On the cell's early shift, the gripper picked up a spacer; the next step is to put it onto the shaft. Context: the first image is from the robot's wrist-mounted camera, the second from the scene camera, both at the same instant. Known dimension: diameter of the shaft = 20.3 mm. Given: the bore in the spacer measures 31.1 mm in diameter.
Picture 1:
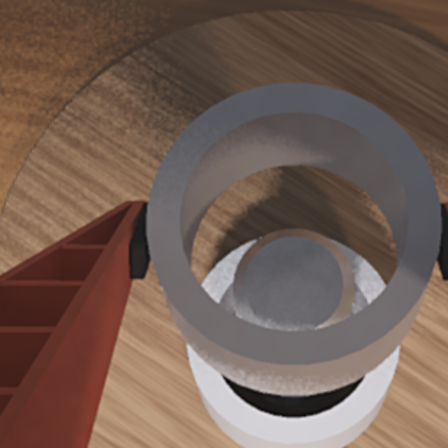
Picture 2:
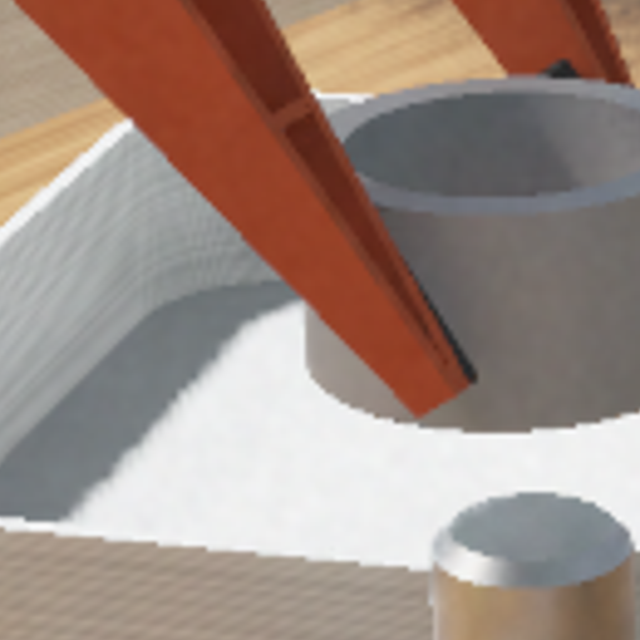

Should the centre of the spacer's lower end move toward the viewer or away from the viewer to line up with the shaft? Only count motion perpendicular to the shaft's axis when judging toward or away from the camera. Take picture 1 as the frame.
Away
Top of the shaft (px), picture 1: (293, 284)
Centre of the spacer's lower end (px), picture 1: (294, 261)
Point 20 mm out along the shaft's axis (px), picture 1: (294, 248)
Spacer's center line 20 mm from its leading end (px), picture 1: (294, 221)
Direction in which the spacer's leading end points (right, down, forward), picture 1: [0.00, 0.39, 0.92]
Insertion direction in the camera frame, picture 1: [0.00, 0.40, 0.92]
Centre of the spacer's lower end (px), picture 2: (511, 353)
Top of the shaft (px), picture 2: (531, 526)
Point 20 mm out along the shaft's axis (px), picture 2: (525, 338)
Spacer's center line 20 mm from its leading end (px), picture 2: (504, 158)
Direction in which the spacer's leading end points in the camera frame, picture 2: [0.04, 0.92, 0.39]
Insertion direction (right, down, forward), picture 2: [0.03, 0.92, 0.40]
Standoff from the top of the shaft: 18.2 mm
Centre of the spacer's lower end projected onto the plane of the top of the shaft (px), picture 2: (517, 523)
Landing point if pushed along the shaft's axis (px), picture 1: (294, 293)
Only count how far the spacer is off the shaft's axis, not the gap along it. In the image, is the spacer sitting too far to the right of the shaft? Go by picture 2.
No
